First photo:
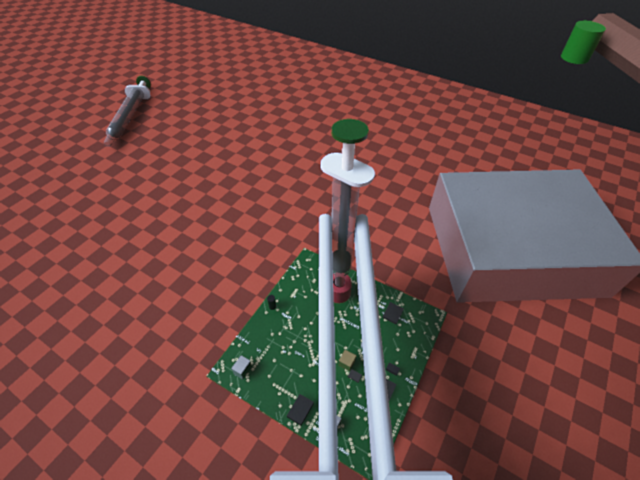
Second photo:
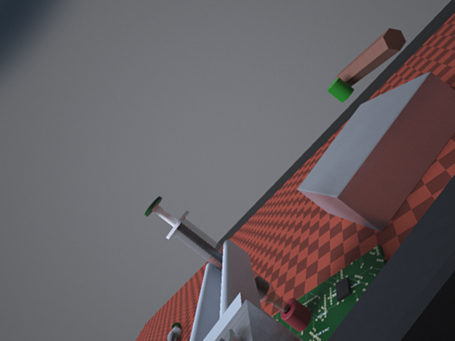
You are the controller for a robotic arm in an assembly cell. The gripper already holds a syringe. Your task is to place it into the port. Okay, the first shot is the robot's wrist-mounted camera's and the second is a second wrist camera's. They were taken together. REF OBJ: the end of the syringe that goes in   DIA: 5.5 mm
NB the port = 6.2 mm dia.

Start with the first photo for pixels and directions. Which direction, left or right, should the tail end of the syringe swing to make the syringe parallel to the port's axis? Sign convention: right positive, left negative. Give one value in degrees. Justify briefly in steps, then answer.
Tip at (339, 282)
50 mm back along its center line: (344, 206)
If it were straight, that would be at (344, 208)
The difference has a component of 0.1 px right
At about 2.69 px/mm, that's 0.1 / 2.69 = 0.0 mm
Its tail end leans asin(0.0 / 50) = 0° that way
So: 0
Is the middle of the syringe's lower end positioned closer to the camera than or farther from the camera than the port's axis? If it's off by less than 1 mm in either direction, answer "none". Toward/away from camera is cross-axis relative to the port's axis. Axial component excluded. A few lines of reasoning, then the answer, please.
The first photo: tip at (339, 282), port at (339, 281)
The second photo: tip at (285, 308), port at (287, 308)
Let g be the gap along the axis, d the offset away from the first photo's camera, and s the offset to the right in the first photo
s ≈ 0.1 mm
In the first photo it looks -0.5 mm out along the axis: 0.55 g + 0.83 d = -0.5
In the second photo it looks 0.7 mm out along the axis: 0.9 g + 0.42 d - 0.15 s = 0.7
Solving: g = 1.6 mm, d = -1.6 mm
So: closer
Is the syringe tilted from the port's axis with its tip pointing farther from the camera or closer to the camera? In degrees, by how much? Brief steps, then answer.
If it were straight, the syringe would be seen about 33° from end-on
It's seen about 35° from end-on
Its tail end leans 35 - 33 = 2° farther from the camera, so its tip points closer to the camera
So: closer, 2°
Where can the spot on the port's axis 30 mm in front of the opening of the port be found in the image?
(342, 242)
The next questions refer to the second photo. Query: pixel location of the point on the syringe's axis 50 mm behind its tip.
(205, 246)
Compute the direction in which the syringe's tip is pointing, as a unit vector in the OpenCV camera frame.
[0.79, 0.61, 0.00]
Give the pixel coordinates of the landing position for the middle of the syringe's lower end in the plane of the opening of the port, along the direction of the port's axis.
(288, 309)
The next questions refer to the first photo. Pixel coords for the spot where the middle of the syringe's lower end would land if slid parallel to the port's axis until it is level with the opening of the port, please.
(339, 284)
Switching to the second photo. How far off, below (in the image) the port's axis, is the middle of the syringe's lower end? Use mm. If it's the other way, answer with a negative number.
0.5
